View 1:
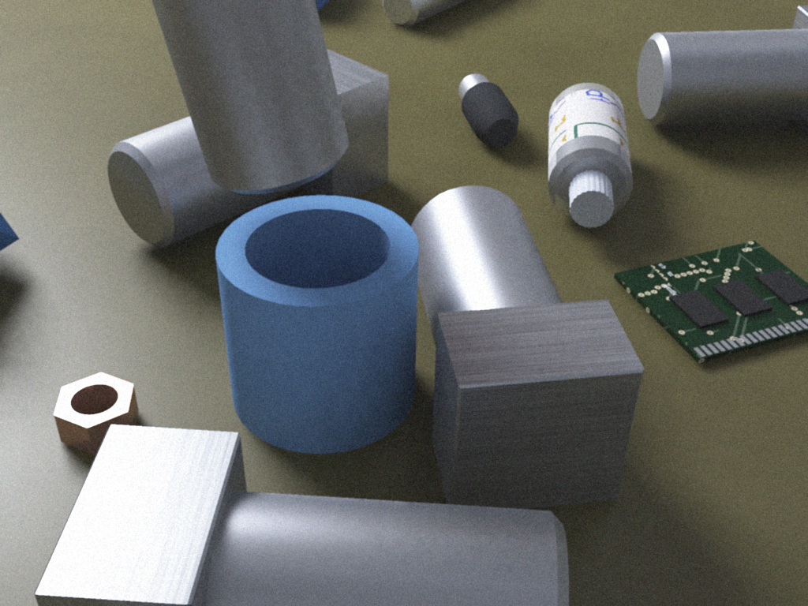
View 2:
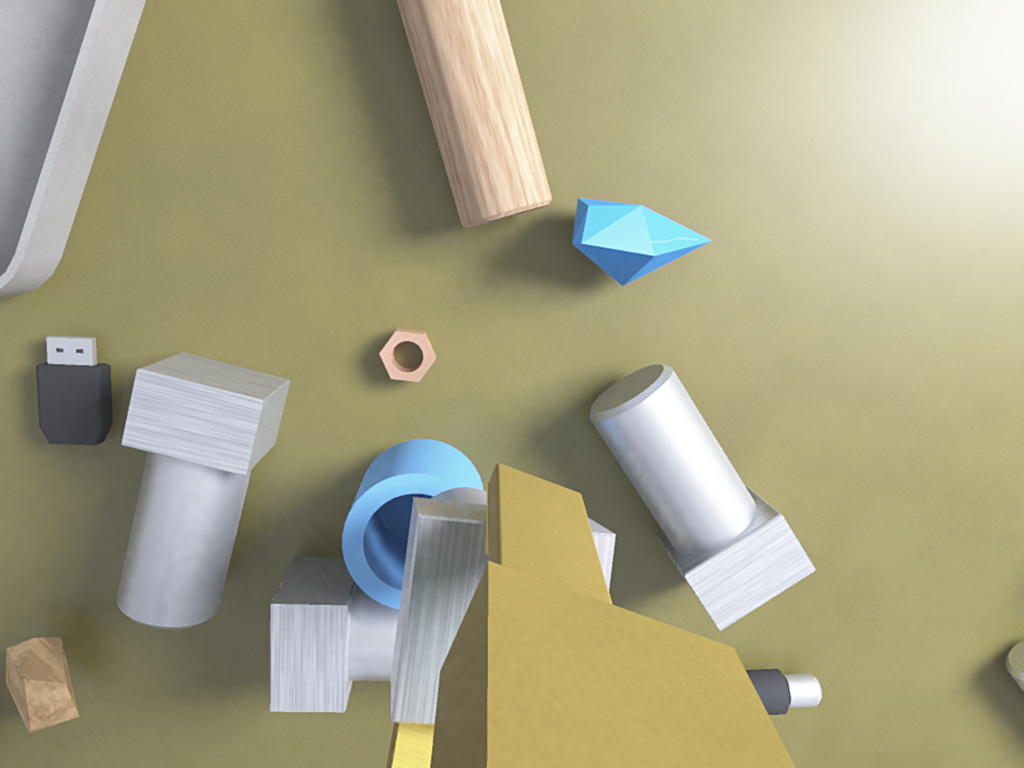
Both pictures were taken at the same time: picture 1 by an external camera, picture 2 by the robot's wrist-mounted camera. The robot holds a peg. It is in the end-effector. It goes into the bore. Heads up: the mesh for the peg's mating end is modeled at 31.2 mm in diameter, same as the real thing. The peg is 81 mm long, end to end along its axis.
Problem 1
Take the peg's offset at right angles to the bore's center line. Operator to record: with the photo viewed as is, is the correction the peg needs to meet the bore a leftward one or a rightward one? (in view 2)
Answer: Leftward
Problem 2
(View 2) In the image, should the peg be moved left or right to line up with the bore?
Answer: Left
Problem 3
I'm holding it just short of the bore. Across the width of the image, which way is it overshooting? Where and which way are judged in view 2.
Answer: To the right.
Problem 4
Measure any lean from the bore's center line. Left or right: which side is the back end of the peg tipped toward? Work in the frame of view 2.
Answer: Right
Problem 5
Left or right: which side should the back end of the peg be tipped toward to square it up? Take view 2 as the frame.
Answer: Left
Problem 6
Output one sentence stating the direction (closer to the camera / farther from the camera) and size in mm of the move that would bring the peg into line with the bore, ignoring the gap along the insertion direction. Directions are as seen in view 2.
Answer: Move it 6.7 mm farther from the camera.
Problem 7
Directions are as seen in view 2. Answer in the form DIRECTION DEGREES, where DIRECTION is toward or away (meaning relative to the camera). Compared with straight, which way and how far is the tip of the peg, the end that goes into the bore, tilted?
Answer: away 11
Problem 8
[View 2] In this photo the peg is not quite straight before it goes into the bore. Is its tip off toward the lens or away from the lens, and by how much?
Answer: Away from the lens, 11°
